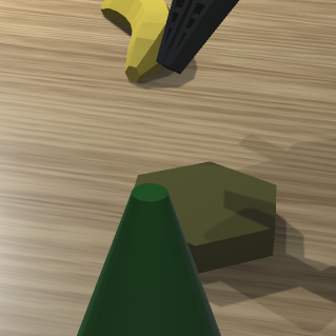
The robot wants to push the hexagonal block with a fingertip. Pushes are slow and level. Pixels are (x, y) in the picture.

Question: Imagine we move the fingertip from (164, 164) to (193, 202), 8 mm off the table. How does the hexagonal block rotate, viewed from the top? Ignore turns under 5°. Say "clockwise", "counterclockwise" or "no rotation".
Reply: no rotation
